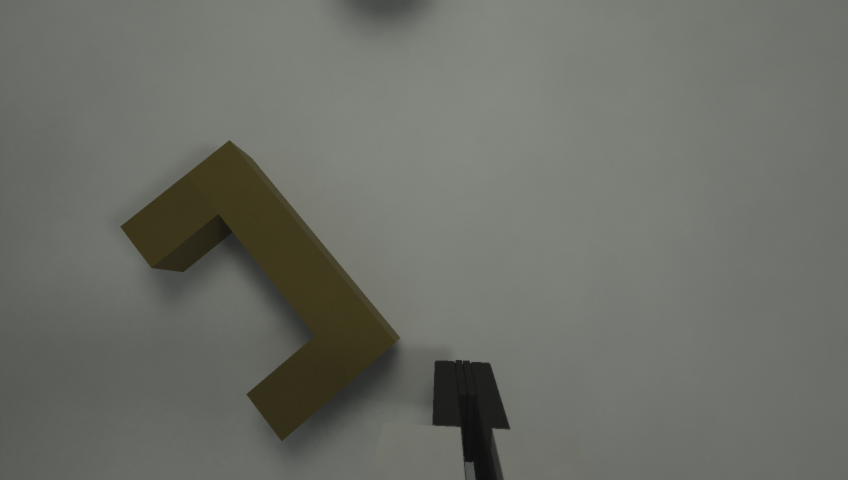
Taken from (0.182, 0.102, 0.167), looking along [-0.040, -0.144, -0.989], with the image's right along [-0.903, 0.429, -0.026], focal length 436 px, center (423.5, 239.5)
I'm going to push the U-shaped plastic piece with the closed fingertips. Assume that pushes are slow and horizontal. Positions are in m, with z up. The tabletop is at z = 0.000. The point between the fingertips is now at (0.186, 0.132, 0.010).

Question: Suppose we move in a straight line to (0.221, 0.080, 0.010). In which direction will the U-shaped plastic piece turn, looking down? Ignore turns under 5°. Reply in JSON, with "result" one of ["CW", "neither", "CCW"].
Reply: {"result": "neither"}
